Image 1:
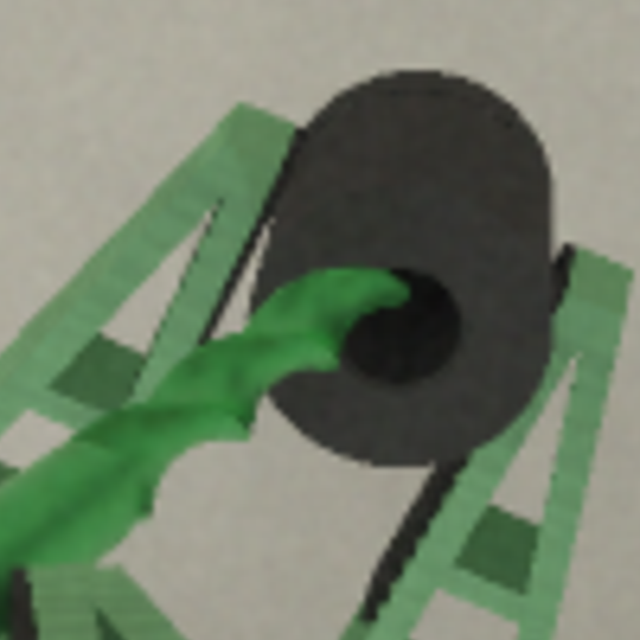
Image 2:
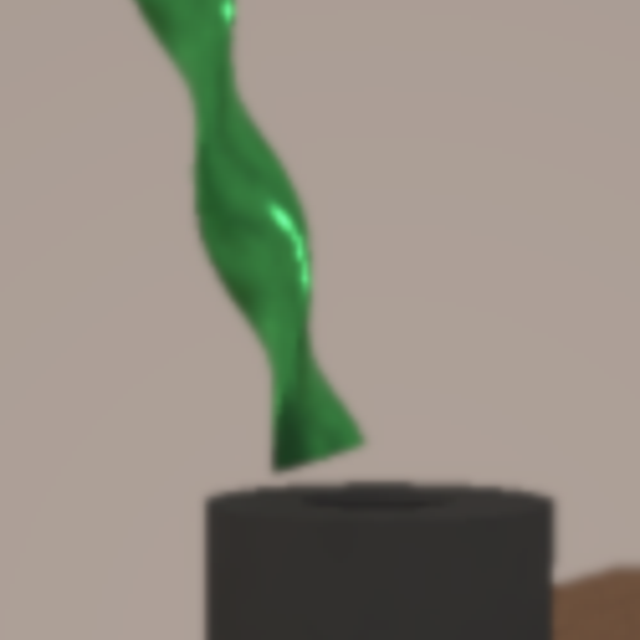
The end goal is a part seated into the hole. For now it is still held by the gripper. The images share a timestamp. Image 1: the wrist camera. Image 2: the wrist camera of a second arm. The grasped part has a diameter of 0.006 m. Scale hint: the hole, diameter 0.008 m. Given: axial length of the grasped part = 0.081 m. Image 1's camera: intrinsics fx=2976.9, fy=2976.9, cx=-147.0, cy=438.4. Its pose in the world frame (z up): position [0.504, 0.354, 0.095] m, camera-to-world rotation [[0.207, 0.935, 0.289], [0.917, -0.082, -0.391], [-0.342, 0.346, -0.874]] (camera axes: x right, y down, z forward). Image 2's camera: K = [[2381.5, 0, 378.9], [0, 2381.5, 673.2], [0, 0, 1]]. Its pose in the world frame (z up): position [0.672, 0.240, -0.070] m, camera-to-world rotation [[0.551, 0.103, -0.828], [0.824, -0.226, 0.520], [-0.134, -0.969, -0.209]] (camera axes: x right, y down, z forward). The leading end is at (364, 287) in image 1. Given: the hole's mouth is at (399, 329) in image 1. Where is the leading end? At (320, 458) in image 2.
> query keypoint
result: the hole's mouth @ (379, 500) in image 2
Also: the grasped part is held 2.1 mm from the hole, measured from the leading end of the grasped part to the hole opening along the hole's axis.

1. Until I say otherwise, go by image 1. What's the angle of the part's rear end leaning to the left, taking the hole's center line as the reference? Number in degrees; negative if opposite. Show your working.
Leading end at (364, 287)
50 mm back along its center line: (44, 528)
If it were straight, that would be at (306, 627)
The difference has a component of 275.7 px to the left
At about 20.38 px/mm, that's 275.7 / 20.38 = 13.5 mm
Its rear end leans asin(13.5 / 50) = 16° that way, so its leading end points to the right
Final answer: 16
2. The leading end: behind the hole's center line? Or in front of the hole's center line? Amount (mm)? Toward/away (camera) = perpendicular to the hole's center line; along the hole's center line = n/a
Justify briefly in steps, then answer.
Image 1: leading end at (364, 287), hole at (399, 329)
Image 2: leading end at (320, 458), hole at (379, 500)
Let g be the gap along the axis, d the offset away from image 1's camera, and s the offset to the right in image 1
s ≈ -2.5 mm
In image 1 it looks -2.4 mm out along the axis: 0.35 g + 0.94 d + 0.02 s = -2.4
In image 2 it looks 2.4 mm out along the axis: 0.99 g - 0.11 d + 0.03 s = 2.4
Solving: g = 2.1 mm, d = -3.3 mm
Final answer: 3.3 mm in front
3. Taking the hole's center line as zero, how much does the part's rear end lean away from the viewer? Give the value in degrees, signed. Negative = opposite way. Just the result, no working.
-3
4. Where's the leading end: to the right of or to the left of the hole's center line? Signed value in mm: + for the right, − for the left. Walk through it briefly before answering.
Leading end at (364, 287), hole at (399, 329)
Gap along the axis ≈ 2.1 mm
Pushed straight in, it lands at (366, 276)
Its miss has a component of 39.9 px to the left
Scale that way ≈ 15.67 px/mm
Offset = 39.9 / 15.67 = 2.5 mm
Final answer: -2.5
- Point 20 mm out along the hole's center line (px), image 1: (383, 446)
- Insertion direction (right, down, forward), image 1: [0.21, -0.38, 0.90]
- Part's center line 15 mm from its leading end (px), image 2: (245, 199)
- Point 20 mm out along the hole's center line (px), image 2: (379, 133)
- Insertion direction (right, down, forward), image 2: [0.00, 0.98, 0.18]
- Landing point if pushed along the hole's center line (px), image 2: (320, 495)
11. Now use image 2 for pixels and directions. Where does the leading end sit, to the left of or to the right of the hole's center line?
Left
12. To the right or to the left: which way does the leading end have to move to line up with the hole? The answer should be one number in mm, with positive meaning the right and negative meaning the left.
3.3
